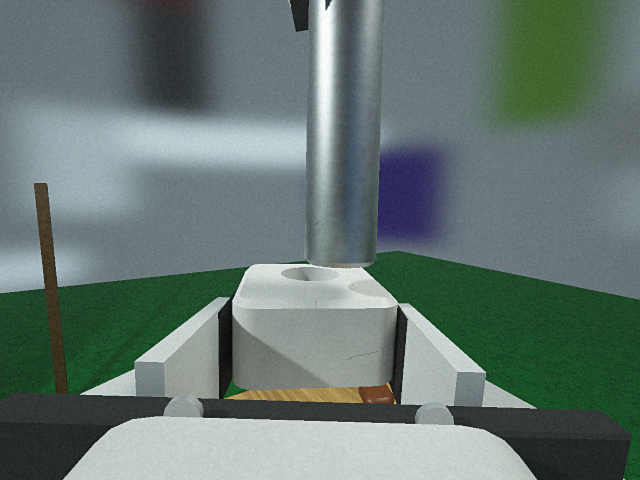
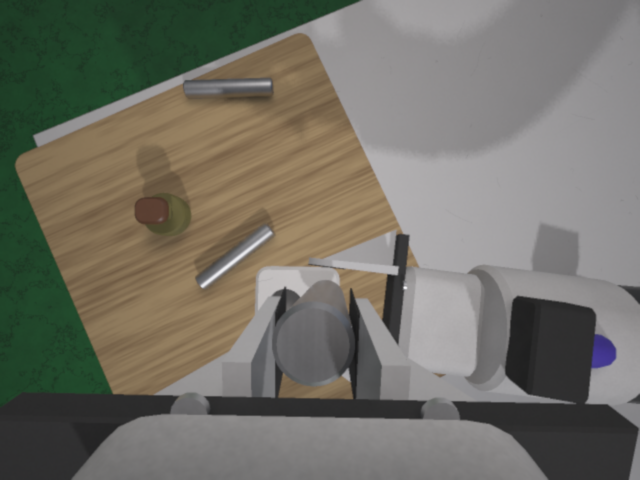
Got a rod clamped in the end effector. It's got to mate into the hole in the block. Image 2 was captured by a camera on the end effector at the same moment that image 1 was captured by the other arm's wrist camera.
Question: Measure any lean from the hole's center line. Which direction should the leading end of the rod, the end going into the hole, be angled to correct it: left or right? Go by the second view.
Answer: left

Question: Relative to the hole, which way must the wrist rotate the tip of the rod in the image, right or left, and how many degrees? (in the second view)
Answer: Left, 4 degrees

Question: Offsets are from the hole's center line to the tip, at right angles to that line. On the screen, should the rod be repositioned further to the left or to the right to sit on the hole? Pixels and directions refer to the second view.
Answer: It should be repositioned further to the left.

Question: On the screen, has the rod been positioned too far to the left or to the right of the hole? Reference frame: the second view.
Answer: It has been positioned too far to the right.

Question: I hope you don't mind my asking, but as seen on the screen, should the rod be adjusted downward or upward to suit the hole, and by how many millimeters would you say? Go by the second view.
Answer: Downward, 5 mm

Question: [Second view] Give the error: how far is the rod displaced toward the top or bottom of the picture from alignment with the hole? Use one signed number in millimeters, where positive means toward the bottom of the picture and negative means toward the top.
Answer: -5 mm

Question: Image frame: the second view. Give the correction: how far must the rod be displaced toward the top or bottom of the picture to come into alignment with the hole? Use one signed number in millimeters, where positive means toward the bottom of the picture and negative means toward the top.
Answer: +5 mm
